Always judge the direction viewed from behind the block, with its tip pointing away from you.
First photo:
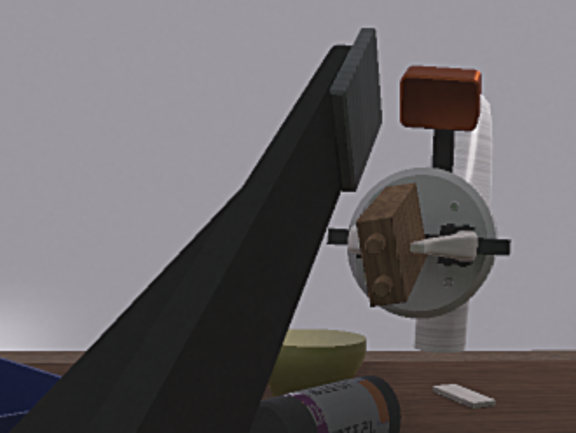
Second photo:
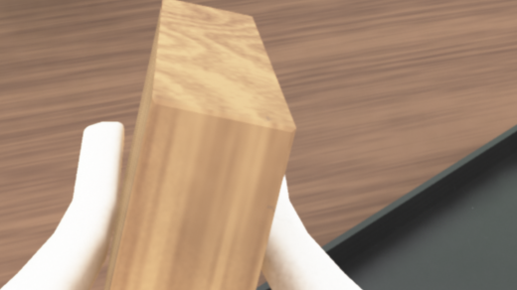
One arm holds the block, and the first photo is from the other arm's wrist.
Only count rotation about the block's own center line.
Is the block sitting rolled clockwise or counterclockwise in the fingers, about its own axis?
clockwise
